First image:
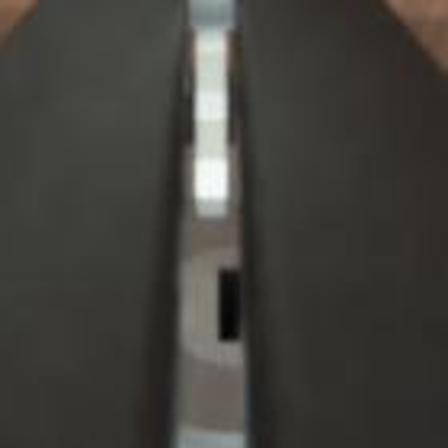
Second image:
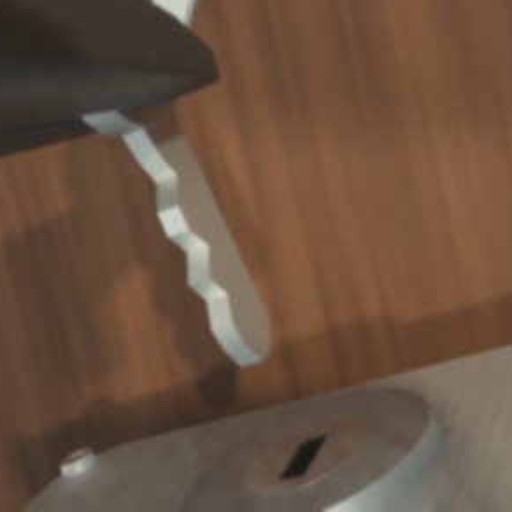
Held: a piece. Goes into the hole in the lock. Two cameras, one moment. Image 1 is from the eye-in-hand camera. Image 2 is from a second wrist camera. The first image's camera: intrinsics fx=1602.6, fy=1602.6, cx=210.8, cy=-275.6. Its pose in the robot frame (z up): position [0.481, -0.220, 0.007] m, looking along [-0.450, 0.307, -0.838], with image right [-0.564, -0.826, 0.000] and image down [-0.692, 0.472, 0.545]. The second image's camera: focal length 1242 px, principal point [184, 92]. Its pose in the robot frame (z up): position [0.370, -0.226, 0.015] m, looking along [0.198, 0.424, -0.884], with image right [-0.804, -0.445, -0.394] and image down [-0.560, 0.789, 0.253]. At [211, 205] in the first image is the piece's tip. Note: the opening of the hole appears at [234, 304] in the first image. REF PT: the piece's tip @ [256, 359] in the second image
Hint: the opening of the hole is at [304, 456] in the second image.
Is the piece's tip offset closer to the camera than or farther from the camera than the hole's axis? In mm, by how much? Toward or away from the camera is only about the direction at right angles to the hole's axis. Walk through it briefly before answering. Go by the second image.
The second image: leading end at [256, 359], hole at [304, 456]
The first image: leading end at [211, 205], hole at [234, 304]
Let g be the gap along the axis, d the offset away from the second image's camera, and s the offset to the right in the second image
s ≈ -0.3 mm
In the second image it looks 11.7 mm out along the axis: 0.93 g + 0.37 d = 11.7
In the first image it looks -2.4 mm across the axis (right is positive): -0.51 d + 0.86 s = -2.4
Solving: g = 10.9 mm, d = 4.2 mm
=> farther, 4.2 mm
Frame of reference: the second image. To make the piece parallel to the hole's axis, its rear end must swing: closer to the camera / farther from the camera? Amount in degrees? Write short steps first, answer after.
If it were straight, the piece would be seen about 73° from end-on
It's seen about 73° from end-on
Its rear end leans 73 - 73 = 0°
=> 0°
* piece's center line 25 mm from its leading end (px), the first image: [211, 24]
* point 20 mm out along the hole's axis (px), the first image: [235, 171]
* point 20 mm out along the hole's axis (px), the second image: [228, 292]
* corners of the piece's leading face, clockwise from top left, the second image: [249, 356], [270, 351], [262, 361], [241, 366]
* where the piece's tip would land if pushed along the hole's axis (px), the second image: [295, 444]
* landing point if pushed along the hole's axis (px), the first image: [211, 275]
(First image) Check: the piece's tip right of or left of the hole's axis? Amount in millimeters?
left, 2.4 mm
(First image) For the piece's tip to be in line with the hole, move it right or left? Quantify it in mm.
right, 2.4 mm
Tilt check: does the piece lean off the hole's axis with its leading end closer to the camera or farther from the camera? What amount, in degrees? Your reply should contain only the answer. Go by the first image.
0°
